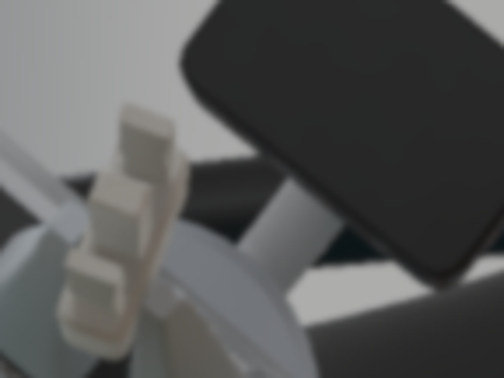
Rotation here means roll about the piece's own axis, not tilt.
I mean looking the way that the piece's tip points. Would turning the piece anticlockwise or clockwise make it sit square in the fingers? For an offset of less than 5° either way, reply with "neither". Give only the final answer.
anticlockwise

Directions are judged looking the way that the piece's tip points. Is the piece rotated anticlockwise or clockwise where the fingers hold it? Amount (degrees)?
19° clockwise

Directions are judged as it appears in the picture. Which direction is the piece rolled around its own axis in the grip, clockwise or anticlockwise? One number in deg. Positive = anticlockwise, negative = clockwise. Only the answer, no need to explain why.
19
